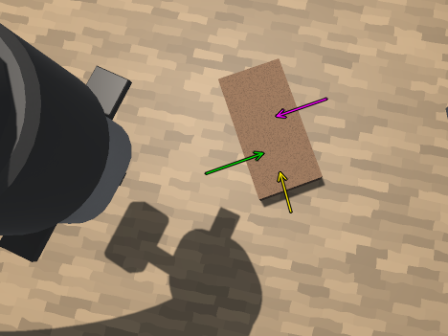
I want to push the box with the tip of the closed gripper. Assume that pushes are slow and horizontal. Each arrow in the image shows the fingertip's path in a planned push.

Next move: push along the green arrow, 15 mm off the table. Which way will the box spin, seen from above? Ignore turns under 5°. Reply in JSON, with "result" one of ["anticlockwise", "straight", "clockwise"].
{"result": "anticlockwise"}
